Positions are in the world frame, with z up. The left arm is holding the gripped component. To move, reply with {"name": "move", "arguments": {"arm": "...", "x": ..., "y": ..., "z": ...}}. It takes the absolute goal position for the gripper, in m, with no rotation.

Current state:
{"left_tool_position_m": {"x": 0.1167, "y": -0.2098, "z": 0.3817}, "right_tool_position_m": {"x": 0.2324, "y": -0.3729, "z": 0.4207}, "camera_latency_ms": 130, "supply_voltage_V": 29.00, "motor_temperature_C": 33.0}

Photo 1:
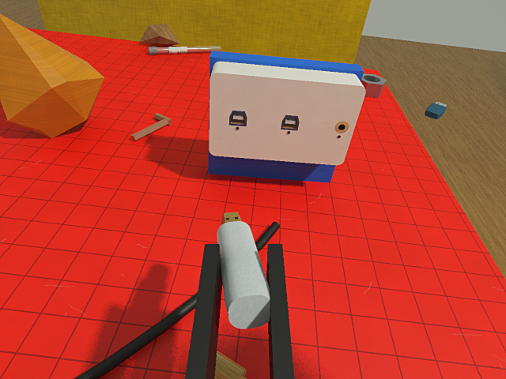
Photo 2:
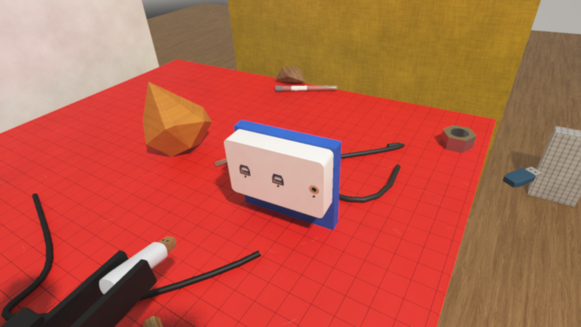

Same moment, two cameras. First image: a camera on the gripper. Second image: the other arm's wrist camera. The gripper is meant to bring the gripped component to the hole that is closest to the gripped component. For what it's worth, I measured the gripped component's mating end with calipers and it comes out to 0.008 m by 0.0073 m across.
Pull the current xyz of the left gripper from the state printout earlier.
{"x": 0.1167, "y": -0.2098, "z": 0.3817}
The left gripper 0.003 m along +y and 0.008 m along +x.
{"name": "move", "arguments": {"arm": "left", "x": 0.1247, "y": -0.2068, "z": 0.3817}}
